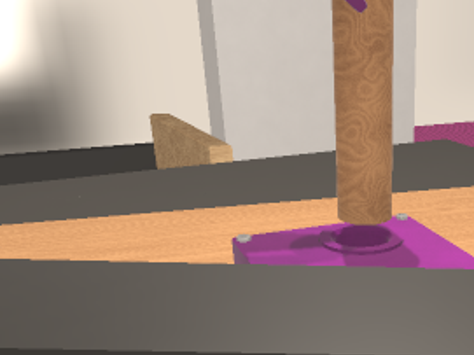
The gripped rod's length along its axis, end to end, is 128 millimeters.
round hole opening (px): (361, 235)
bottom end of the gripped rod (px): (364, 216)
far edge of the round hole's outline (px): (361, 226)
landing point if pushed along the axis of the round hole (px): (365, 231)
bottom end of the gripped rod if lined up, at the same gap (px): (361, 220)

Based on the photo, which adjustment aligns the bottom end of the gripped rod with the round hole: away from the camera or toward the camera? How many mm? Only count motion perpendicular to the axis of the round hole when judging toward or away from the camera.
Unclear from this view: probably between 16.0 mm toward and 4.0 mm toward. A closer look or another angle would help.

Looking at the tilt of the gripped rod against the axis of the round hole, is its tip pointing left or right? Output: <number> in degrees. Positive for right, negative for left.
0
